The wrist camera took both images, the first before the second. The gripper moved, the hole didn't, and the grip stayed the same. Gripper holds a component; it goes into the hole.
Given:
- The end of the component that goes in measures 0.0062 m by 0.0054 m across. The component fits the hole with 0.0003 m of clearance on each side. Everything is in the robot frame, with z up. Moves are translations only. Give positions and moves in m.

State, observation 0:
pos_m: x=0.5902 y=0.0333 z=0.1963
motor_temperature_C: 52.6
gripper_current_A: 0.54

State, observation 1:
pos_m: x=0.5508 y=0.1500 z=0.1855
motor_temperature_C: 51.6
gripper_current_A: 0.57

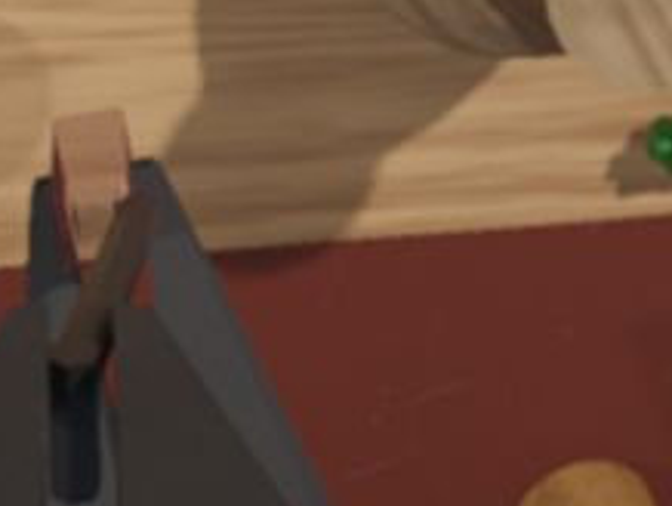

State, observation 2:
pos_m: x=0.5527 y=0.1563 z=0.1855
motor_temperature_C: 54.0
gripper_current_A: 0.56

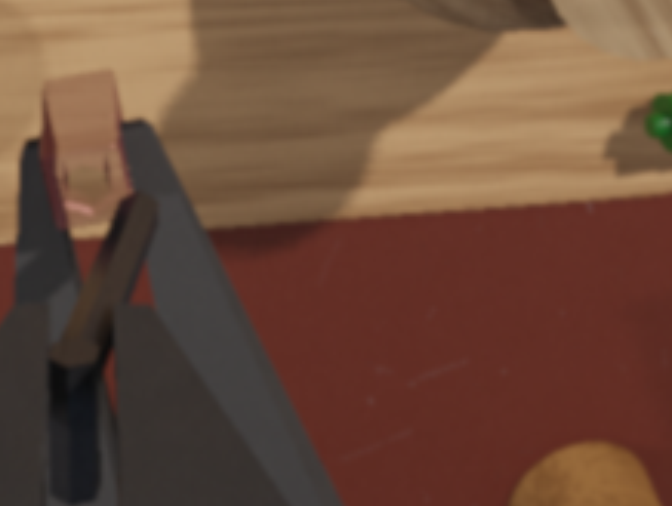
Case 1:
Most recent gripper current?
0.56 A
